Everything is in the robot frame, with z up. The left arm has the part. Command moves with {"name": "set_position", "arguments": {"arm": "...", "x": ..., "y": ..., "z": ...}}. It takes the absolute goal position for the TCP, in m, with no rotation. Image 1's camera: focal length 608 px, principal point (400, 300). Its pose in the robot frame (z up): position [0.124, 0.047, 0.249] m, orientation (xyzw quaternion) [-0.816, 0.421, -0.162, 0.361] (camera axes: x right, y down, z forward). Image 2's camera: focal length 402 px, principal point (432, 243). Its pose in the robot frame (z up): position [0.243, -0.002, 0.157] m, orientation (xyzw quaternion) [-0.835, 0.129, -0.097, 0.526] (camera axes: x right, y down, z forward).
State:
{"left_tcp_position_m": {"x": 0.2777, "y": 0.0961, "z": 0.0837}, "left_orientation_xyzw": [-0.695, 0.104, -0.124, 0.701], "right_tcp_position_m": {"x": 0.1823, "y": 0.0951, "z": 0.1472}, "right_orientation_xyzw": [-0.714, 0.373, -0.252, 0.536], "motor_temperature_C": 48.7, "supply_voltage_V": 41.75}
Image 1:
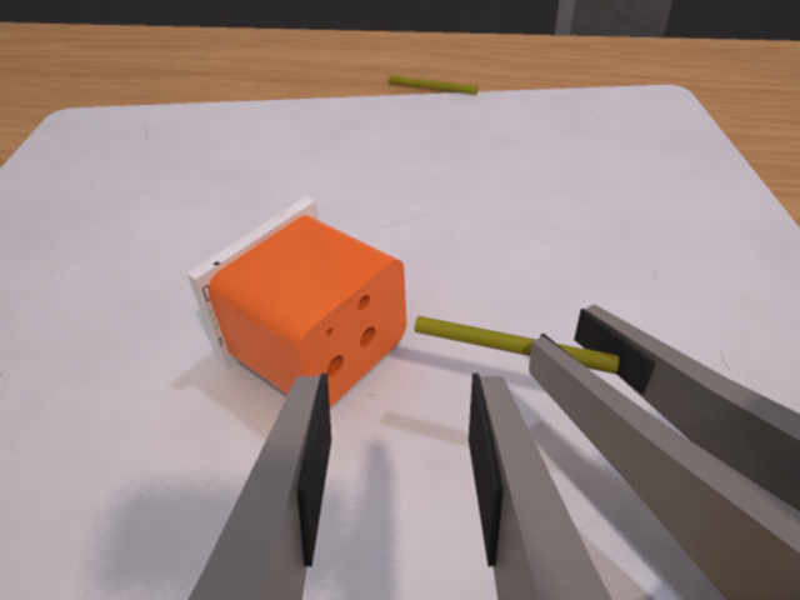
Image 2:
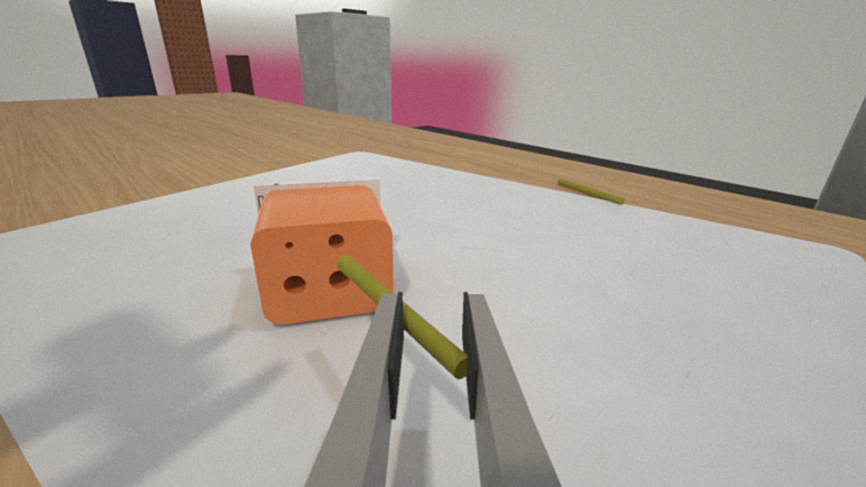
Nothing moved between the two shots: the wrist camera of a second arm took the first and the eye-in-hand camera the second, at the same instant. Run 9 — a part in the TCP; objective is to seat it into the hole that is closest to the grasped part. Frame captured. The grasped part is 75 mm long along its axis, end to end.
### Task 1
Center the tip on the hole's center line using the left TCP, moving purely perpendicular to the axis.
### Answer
{"name": "set_position", "arguments": {"arm": "left", "x": 0.2759, "y": 0.0962, "z": 0.0816}}

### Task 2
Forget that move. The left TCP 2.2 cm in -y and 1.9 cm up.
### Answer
{"name": "set_position", "arguments": {"arm": "left", "x": 0.2777, "y": 0.0741, "z": 0.1027}}
